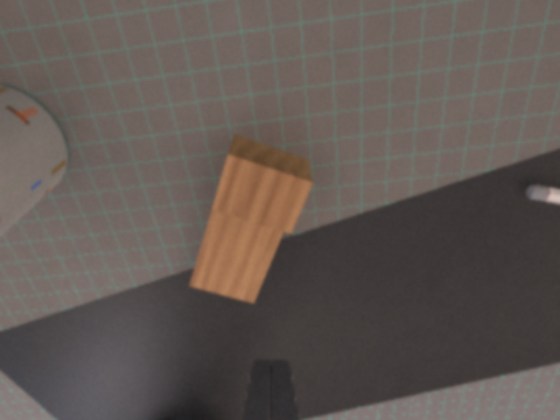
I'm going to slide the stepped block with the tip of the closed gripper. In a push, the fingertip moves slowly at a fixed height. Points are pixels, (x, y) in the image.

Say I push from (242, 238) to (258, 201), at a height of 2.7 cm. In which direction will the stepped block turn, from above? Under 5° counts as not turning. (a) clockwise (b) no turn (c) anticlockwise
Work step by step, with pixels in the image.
In the image, it goes mostly up.
The center of mass is at (250, 214). Projected to the push's height, it's at (249, 225).
The push's line passes through the center of mass.
Pushing up, through the center of mass, slides it with almost no turn.
Answer: b
